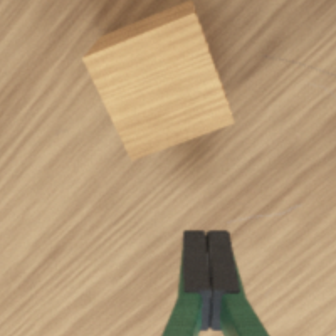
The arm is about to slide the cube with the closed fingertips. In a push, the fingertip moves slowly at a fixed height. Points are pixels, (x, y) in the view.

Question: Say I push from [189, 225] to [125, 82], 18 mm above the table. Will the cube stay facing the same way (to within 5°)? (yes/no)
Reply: no
